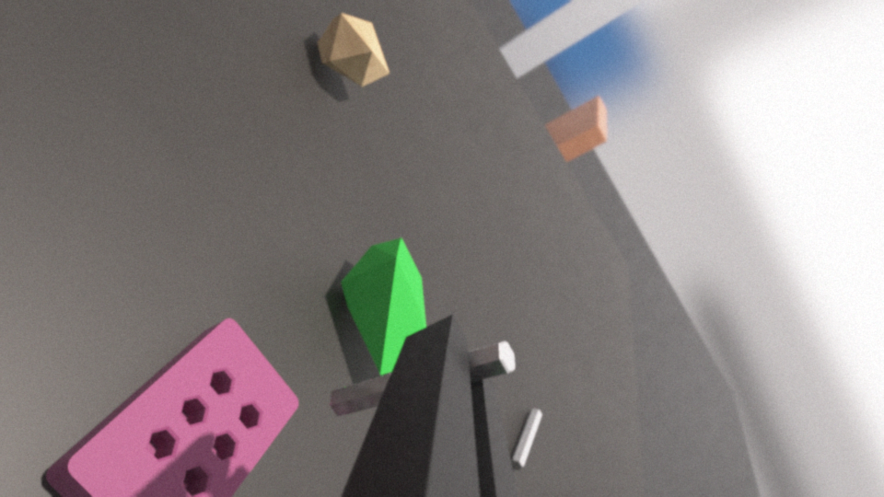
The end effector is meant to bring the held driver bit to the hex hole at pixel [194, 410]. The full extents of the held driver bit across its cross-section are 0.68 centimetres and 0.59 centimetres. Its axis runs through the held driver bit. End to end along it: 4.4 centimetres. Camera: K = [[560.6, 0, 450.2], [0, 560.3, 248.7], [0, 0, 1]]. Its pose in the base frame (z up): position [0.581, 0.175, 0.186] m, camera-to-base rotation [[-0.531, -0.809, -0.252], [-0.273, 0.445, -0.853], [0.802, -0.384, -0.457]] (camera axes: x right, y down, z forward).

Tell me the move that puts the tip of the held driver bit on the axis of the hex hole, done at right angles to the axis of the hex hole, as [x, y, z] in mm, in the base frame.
[12.7, 2.0, 0.0]
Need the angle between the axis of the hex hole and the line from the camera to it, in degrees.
35
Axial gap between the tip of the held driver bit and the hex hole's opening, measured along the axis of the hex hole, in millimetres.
39.0 mm
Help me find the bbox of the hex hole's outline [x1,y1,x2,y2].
[182, 397, 206, 424]
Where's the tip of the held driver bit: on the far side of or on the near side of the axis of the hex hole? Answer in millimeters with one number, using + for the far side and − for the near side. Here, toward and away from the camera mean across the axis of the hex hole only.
7.3
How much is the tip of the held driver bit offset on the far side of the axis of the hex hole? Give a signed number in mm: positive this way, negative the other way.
7.3
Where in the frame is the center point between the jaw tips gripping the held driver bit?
x=450, y=357
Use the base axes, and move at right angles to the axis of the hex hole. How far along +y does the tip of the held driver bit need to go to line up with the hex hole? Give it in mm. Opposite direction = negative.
2.0
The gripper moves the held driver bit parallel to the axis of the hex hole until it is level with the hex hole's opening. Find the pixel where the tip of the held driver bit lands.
x=231, y=441
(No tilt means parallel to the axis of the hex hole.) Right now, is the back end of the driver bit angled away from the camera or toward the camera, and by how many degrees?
Away from the camera, 2 degrees
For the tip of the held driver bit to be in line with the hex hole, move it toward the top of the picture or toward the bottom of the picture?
Up
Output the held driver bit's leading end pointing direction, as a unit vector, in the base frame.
[0.08, 0.01, -1.00]
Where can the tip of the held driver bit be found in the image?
x=337, y=402
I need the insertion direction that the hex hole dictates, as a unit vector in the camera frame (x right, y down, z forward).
[-0.80, 0.38, 0.46]
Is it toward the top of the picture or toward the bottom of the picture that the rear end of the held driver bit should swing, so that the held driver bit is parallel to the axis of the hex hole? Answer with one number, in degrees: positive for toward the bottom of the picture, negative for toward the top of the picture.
-4
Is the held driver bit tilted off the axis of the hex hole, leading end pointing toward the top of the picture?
Yes
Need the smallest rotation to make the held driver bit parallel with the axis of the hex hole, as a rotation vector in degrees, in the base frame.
[0, 4, 0]
